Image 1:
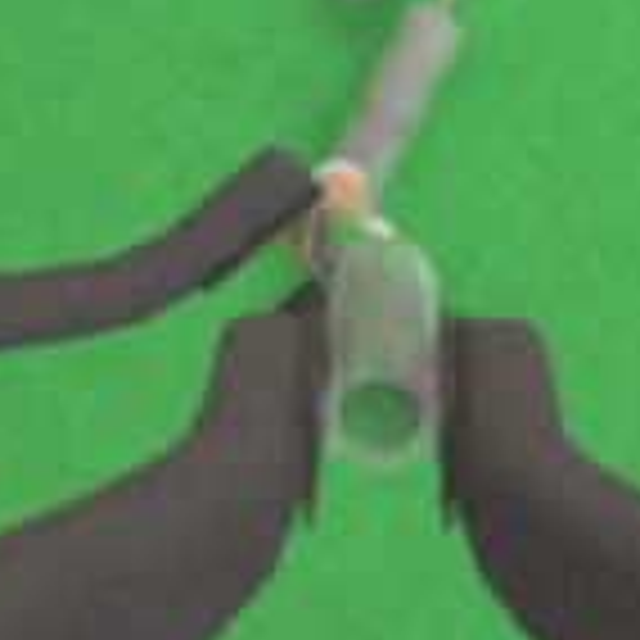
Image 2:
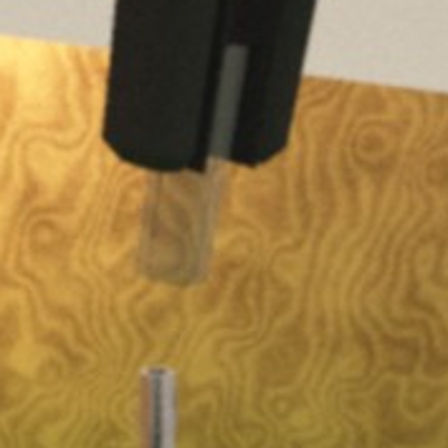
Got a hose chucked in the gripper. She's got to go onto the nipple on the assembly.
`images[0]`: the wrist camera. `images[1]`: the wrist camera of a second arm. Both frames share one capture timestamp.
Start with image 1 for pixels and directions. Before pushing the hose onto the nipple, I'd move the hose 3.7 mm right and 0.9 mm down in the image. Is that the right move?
Not yet. That move goes the wrong way. Swing the hose's rear end 2 degrees right and 12 degrees up in the image, pivoting on its leading end. Shift the hose 3.7 mm left and 0.9 mm down in the image. Then push it straight on.
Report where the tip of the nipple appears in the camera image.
[340, 272]
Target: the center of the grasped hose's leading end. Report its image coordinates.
[383, 284]
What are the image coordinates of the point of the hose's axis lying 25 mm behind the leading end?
[380, 414]
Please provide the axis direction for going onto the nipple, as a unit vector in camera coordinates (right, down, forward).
[0.01, -0.18, 0.98]
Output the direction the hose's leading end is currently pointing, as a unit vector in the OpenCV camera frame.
[0.05, -0.38, 0.92]
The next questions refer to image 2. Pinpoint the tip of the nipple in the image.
[157, 371]
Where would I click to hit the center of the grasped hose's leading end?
[171, 274]
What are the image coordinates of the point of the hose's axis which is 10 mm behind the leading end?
[184, 190]
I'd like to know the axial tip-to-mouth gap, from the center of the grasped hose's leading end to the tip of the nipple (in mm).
11.3 mm
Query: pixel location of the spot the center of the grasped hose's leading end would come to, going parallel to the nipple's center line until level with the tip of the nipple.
[170, 365]
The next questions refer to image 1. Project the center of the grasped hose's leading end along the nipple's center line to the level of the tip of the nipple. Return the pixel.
[379, 262]
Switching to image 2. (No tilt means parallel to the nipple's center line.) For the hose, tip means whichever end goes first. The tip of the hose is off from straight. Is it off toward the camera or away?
away
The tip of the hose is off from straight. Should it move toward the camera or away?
toward
